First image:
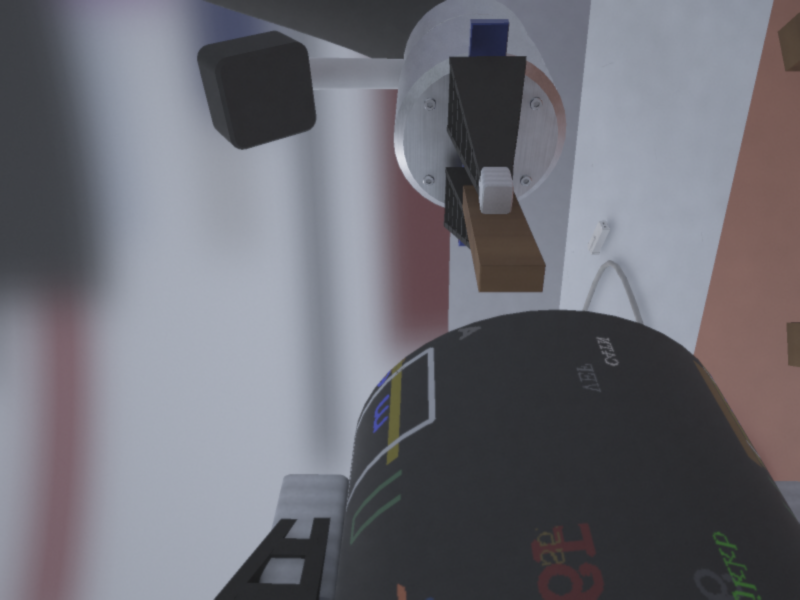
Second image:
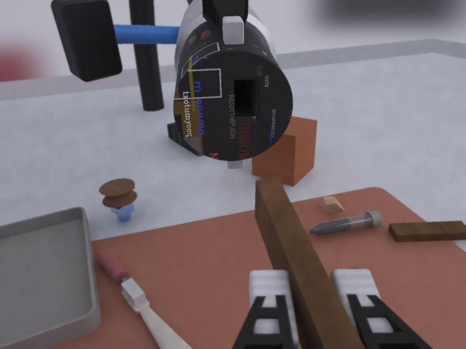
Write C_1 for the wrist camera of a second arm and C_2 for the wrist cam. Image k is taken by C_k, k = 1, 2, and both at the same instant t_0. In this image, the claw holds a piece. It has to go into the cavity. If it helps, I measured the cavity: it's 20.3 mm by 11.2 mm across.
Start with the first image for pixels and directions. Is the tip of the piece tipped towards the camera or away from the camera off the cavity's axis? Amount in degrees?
5 degrees towards
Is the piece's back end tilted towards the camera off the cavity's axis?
No
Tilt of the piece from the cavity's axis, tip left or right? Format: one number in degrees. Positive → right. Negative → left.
1
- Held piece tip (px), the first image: (511, 279)
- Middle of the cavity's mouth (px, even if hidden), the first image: (496, 474)
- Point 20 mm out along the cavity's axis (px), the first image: (486, 396)
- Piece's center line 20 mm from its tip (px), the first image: (502, 249)
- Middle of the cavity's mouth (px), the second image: (245, 100)
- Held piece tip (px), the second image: (265, 197)
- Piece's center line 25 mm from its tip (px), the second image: (286, 245)
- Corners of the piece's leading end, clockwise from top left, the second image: (255, 179), (277, 176), (275, 212), (254, 215)
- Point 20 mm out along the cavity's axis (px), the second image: (250, 117)
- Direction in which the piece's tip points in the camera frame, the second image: [-0.18, -0.57, 0.80]
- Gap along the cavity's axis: 0.0652 m
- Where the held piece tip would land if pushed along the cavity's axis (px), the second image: (245, 119)
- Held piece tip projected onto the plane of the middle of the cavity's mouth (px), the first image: (557, 475)
